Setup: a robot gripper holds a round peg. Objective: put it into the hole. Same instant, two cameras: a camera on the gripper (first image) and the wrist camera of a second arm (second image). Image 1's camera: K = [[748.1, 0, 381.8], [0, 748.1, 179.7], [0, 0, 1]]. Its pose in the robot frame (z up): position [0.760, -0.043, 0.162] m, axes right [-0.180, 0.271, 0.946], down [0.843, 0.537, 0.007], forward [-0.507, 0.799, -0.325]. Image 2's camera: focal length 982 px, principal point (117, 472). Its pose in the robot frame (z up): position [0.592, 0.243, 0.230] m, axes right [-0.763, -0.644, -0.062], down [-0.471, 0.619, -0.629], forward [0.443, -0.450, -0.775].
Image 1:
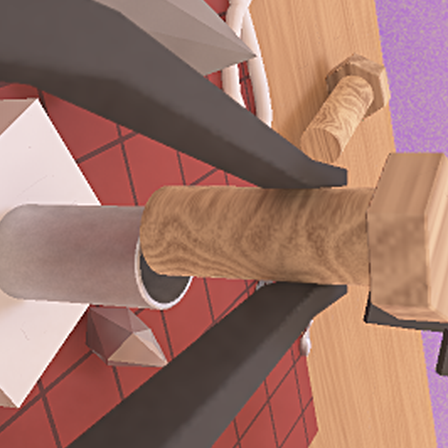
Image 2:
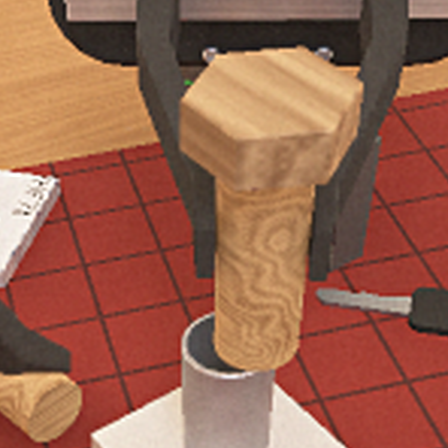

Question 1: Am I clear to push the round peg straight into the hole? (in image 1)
Not yet. Move the round peg 6.5 mm toward the bottom of the picture and 1.3 mm further from the camera. Then slide it straight in.
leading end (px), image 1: (167, 230)
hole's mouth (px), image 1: (168, 257)
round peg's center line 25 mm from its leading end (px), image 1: (262, 233)
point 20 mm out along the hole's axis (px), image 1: (243, 261)
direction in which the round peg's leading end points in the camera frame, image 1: [-0.95, -0.01, 0.32]
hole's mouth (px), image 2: (229, 342)
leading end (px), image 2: (255, 341)
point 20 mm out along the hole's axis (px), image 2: (231, 280)
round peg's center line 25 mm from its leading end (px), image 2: (260, 262)
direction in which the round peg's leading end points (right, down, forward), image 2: [0.06, 0.63, 0.78]
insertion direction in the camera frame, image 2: [0.06, 0.63, 0.78]
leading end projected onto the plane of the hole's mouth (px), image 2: (255, 342)
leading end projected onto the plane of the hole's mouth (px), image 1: (167, 230)
